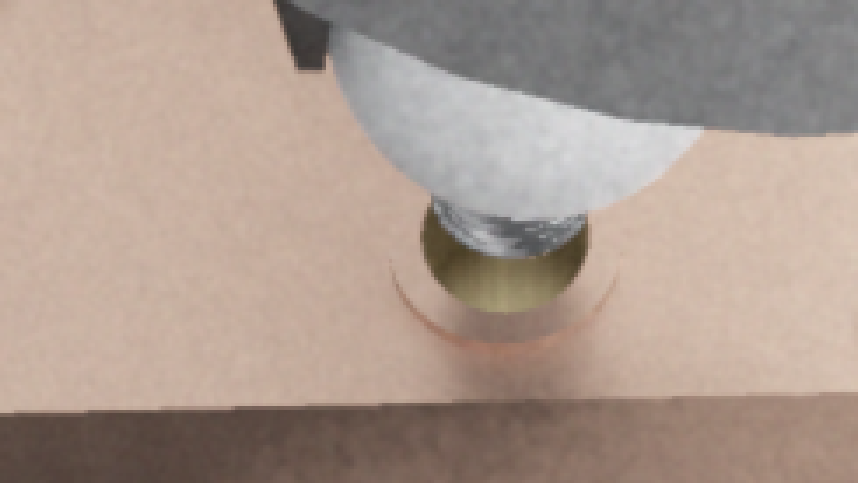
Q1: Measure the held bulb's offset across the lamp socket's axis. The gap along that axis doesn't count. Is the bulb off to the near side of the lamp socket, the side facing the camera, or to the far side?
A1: near
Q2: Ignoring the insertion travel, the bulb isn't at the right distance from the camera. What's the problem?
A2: It's too close to the camera.
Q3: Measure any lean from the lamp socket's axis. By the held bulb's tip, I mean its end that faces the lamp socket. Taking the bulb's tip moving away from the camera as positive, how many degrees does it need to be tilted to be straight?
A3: -6.3°
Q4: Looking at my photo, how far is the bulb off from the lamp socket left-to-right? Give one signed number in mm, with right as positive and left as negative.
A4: +1 mm
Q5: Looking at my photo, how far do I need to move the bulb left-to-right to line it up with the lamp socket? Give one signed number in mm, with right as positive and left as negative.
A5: -1 mm
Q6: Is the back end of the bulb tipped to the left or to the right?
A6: right
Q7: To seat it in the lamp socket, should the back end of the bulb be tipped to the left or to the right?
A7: left
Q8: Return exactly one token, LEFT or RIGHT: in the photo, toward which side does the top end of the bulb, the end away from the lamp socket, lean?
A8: RIGHT
